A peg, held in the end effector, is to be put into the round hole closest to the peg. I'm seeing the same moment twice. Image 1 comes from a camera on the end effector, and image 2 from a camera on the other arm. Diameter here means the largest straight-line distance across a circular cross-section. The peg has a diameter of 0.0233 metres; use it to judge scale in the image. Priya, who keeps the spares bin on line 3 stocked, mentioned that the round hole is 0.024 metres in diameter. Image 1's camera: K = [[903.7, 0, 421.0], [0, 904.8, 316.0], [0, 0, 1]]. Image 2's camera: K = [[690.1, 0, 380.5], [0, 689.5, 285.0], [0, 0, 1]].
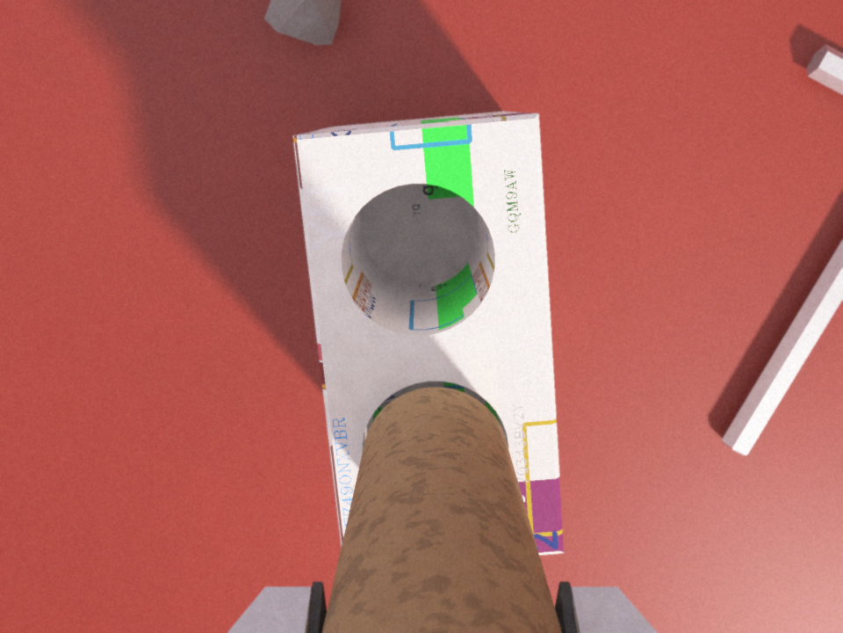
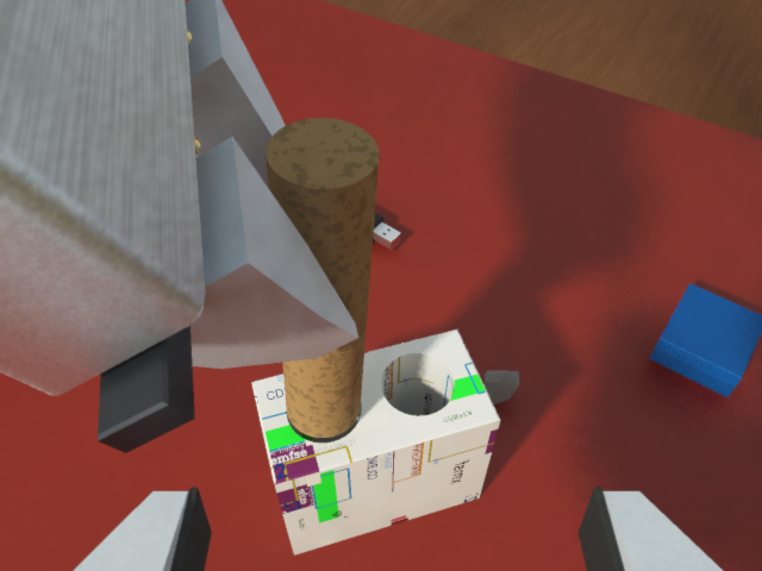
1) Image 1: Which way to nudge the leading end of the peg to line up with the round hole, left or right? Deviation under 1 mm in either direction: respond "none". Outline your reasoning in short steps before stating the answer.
Tip at (435, 457), round hole at (435, 451)
Gap along the axis ≈ 2.5 mm
Pushed straight in, it lands at (435, 451)
Its miss has a component of 0.1 px left
Scale that way ≈ 6.14 px/mm
Offset = 0.1 / 6.14 = 0.0 mm
Answer: none

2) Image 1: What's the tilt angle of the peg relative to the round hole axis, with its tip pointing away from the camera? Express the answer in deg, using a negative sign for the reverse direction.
4
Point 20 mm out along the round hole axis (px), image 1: (437, 503)
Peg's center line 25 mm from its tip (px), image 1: (437, 517)
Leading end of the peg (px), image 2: (323, 404)
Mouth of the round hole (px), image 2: (324, 408)
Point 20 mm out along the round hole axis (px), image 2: (320, 374)
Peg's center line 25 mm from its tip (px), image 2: (323, 359)
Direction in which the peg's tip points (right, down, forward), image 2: [-0.06, 0.66, 0.75]
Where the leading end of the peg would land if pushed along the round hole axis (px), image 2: (323, 408)
